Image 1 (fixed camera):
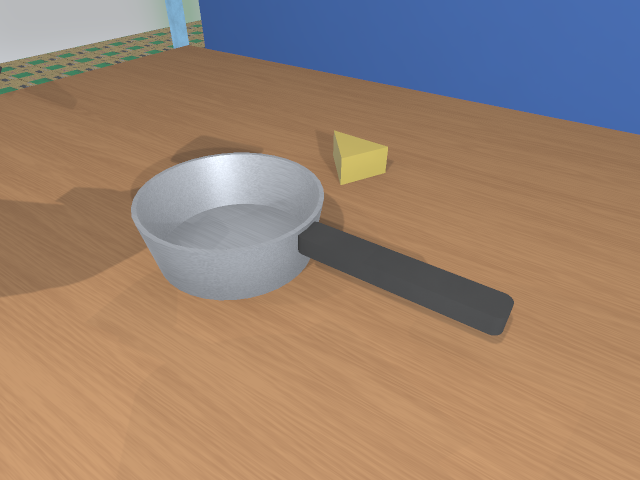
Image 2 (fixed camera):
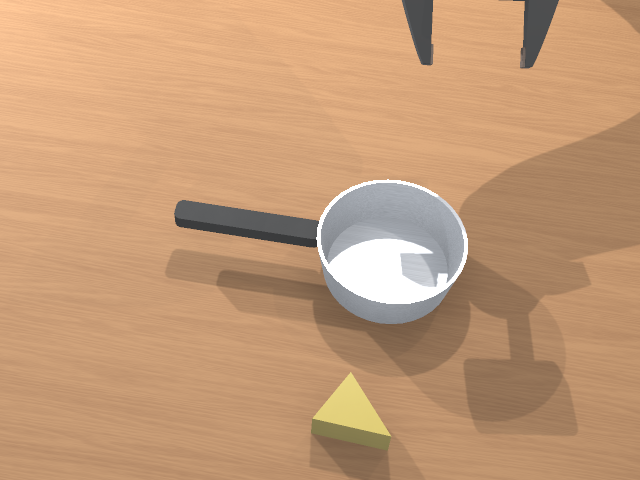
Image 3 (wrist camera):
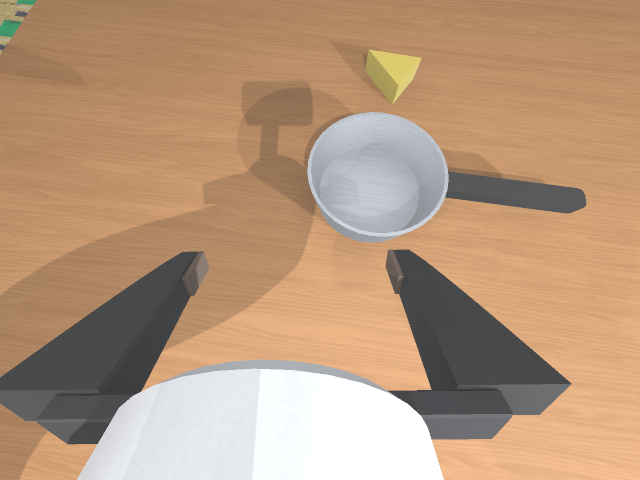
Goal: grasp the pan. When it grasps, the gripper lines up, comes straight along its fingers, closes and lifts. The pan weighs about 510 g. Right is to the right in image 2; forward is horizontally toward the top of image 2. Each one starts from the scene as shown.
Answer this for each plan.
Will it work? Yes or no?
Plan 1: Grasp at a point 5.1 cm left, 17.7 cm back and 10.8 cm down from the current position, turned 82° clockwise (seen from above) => No
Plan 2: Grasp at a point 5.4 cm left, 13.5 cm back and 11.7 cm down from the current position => No
